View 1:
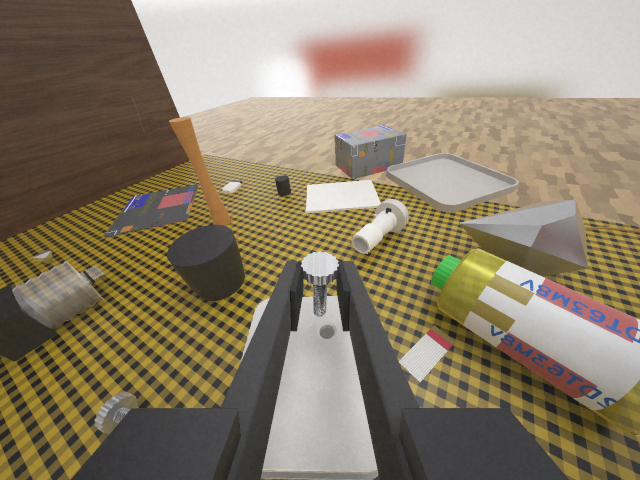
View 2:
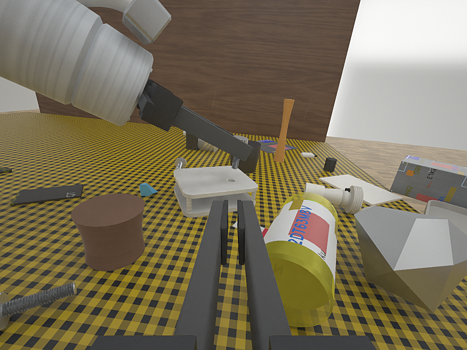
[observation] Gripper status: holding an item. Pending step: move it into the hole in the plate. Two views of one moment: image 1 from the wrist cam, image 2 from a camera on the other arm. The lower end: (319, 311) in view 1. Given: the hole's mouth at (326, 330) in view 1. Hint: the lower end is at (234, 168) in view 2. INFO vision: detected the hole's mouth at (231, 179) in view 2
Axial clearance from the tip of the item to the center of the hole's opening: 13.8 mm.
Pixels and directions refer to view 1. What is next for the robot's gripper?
Swing the item's upper end 5.2° left and 2.8° toward the camera, pivoting on its lower end. Shift the item 2.6 mm right and 4.8 mm toward the camera. Then slide it straight in.
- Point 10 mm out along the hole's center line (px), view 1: (325, 321)
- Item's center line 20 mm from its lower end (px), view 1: (319, 288)
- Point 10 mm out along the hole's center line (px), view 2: (232, 172)
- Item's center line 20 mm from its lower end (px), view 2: (237, 153)
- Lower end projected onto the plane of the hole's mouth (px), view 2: (233, 178)
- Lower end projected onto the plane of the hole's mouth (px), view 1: (321, 324)

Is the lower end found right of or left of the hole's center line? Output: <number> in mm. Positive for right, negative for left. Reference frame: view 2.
2.6

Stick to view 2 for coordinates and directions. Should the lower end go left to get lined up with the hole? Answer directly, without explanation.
Yes
